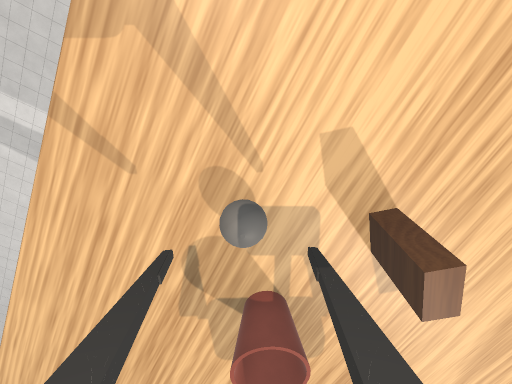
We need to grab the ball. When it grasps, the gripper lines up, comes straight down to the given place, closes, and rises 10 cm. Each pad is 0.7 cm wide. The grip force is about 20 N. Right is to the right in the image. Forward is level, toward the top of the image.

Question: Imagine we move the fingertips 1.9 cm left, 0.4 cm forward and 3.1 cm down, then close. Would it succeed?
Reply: Yes

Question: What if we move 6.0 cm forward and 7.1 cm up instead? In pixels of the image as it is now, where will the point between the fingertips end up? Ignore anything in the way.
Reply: (231, 233)

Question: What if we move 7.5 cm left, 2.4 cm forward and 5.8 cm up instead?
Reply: (88, 282)
